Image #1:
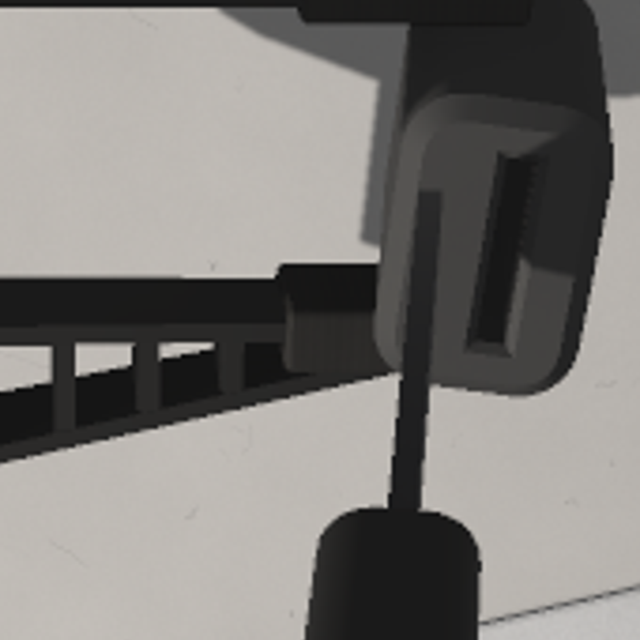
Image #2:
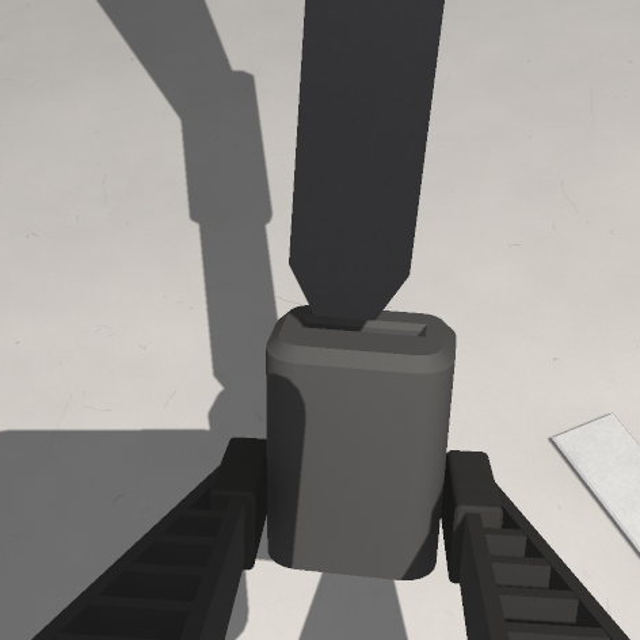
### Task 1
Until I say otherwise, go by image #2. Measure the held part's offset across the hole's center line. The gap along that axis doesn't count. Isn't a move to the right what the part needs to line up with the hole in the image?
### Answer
Yes
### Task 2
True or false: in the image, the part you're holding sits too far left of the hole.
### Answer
True
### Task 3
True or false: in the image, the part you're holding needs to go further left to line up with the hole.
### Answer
False
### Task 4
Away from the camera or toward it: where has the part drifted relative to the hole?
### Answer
Toward it
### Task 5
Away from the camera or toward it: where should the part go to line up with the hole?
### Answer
Away from it
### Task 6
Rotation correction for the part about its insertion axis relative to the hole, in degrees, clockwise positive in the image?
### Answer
+5
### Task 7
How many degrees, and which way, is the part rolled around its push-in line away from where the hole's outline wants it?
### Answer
5° counterclockwise.
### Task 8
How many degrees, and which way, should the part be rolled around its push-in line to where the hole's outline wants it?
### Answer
5° clockwise.
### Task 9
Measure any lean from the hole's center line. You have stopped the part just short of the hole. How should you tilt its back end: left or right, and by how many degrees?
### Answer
Left, 3°
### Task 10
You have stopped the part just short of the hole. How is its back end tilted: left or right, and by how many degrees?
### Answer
Right, 3°
